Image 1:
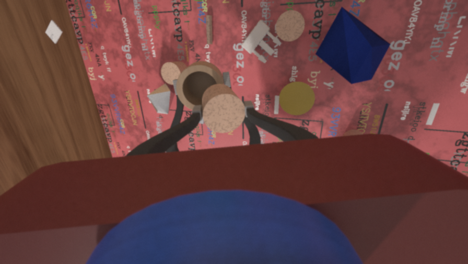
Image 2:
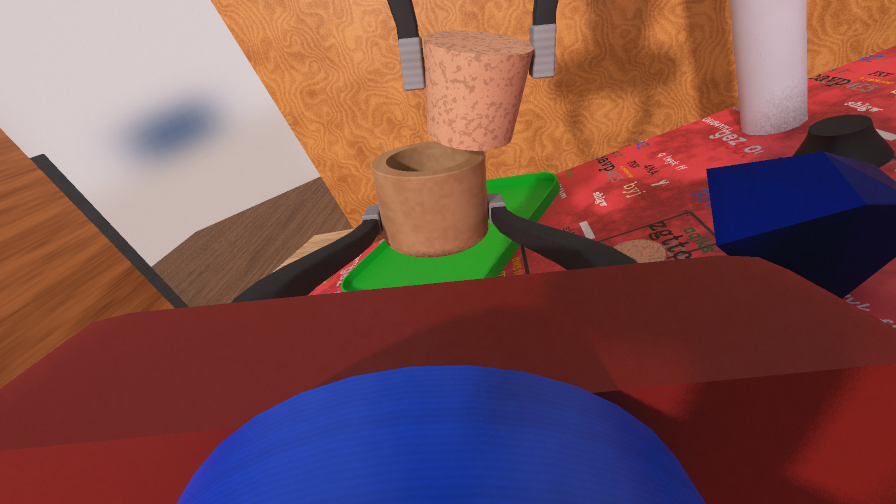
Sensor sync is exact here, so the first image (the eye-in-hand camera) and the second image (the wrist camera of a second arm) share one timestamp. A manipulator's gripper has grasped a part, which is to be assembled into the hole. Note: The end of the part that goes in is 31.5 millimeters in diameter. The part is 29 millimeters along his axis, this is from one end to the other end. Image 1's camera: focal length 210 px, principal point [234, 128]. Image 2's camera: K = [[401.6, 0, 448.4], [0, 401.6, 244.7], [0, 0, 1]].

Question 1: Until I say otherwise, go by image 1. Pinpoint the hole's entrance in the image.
[200, 89]
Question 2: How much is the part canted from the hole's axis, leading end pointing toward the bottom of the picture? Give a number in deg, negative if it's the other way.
-7
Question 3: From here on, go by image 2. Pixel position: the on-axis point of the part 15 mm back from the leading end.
[474, 88]
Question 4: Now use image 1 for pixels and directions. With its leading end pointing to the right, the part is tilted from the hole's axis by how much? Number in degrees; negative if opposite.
-9
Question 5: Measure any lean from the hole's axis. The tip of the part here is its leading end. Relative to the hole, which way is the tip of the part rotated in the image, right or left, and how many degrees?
Left, 9 degrees
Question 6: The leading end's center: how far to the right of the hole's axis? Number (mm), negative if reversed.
16.8
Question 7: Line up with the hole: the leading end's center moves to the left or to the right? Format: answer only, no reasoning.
left
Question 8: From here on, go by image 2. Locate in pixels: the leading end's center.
[469, 132]
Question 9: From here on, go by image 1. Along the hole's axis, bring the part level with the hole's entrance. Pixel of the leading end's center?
[219, 97]
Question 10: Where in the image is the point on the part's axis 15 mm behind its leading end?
[221, 107]
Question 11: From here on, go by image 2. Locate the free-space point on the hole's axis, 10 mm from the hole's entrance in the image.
[424, 130]
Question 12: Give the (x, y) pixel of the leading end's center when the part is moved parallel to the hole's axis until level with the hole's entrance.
[471, 160]
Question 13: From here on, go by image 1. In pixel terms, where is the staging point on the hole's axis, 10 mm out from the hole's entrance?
[199, 92]
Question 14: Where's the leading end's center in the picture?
[218, 100]
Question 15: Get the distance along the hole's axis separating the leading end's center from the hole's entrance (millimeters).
10.0
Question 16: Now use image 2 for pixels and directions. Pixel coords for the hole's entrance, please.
[428, 156]
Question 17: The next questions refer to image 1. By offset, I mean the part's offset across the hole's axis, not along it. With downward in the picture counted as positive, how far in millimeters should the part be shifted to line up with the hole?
-7.4 mm
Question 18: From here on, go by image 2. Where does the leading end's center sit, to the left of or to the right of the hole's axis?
right
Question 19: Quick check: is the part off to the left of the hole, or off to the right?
It's off to the right.
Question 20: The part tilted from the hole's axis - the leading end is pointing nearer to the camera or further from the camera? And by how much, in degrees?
8° further
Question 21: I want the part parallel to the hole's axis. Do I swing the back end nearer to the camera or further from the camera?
further
